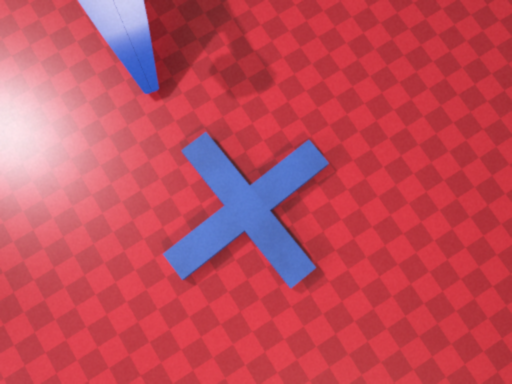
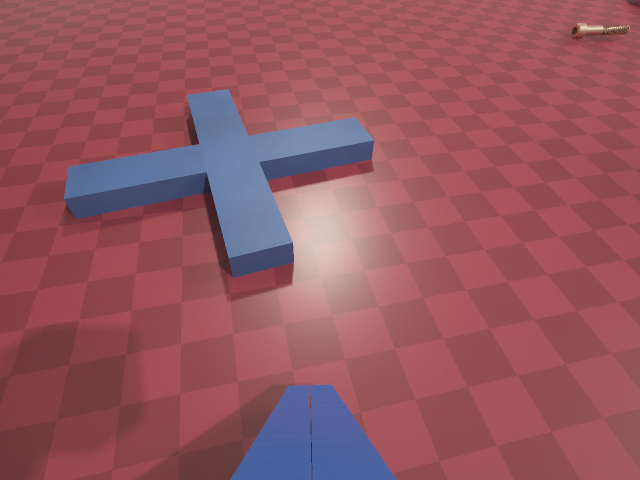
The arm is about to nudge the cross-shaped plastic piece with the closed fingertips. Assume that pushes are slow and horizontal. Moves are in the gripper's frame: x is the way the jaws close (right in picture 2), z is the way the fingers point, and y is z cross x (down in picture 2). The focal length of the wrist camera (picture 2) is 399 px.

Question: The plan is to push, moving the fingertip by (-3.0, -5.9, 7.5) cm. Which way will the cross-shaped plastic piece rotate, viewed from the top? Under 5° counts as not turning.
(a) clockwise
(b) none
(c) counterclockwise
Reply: b

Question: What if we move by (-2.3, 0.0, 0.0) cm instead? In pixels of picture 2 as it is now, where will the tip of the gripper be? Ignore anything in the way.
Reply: (237, 400)

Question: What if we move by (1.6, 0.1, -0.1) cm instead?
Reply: (360, 402)

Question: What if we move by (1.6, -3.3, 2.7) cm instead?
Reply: (352, 276)
